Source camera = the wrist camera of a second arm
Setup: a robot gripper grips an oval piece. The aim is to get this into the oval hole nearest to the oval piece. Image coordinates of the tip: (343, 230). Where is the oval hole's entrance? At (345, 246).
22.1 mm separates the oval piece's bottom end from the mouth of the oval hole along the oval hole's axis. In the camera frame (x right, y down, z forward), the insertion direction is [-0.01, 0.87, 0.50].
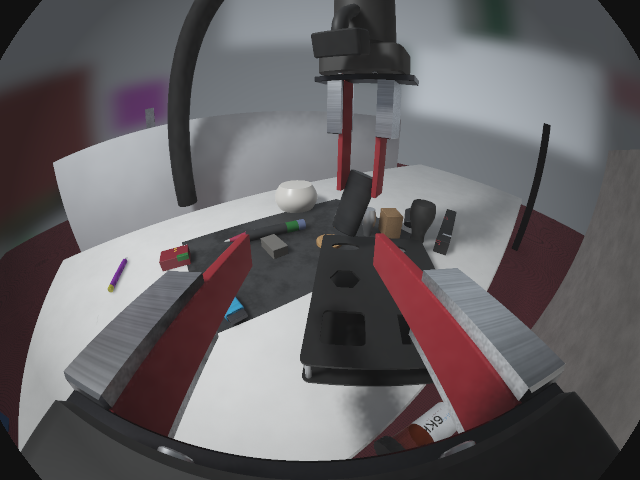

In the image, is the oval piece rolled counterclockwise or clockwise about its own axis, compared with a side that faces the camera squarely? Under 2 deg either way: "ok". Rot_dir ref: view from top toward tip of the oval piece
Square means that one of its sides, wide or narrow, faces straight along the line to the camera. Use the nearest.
clockwise
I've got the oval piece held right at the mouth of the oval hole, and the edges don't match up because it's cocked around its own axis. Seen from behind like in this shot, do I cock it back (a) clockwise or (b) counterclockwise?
b
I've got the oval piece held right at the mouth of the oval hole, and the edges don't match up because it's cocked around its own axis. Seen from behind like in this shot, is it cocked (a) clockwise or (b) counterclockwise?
a
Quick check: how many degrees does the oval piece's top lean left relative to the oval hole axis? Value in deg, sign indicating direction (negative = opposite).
-15.5
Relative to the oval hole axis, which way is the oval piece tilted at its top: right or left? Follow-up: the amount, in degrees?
15.5 deg right
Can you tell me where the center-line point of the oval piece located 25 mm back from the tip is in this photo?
(350, 212)
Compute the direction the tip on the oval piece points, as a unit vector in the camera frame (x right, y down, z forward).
[-0.27, 0.82, 0.51]
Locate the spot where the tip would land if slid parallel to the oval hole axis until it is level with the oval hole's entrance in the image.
(342, 246)
